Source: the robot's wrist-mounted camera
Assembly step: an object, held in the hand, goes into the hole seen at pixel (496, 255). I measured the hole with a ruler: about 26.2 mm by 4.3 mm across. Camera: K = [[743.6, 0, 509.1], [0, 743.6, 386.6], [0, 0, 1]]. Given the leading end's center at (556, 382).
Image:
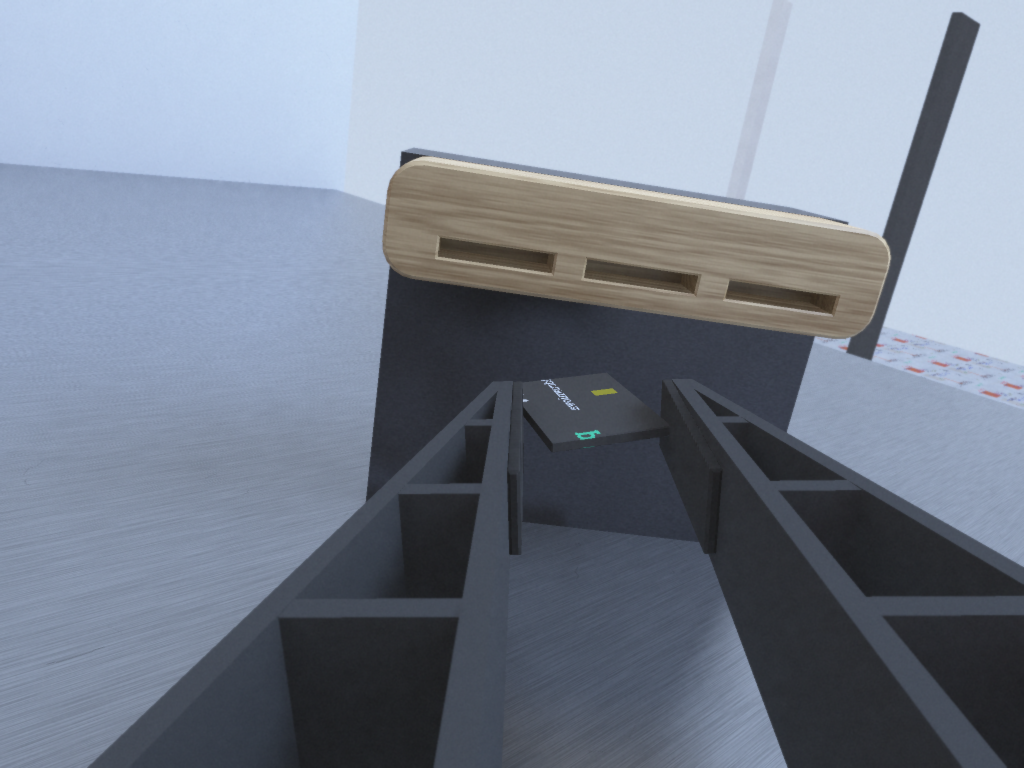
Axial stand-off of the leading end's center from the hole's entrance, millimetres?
Unclear when looking along the axis: roughly 0 to 17 mm. A side view would help.
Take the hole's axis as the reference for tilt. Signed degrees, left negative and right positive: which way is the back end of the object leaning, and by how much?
+13°
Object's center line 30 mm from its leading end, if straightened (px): (572, 434)
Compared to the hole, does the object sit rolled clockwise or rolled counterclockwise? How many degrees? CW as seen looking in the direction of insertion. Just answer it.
Counterclockwise, 10°
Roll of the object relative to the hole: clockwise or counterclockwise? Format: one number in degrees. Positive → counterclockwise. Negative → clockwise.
10
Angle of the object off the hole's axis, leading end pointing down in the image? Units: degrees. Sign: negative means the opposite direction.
-1
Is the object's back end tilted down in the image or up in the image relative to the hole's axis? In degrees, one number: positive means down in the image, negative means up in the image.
1
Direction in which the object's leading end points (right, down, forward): [-0.27, -0.34, 0.90]
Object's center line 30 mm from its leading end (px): (608, 435)
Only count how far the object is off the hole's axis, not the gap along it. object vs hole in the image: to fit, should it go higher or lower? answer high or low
high
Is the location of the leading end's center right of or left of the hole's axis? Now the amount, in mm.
Right, 13.2 mm
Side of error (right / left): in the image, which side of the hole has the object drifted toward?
Right
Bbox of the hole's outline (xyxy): [437, 237, 555, 273]
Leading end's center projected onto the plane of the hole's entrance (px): (552, 368)
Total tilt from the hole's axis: 13°
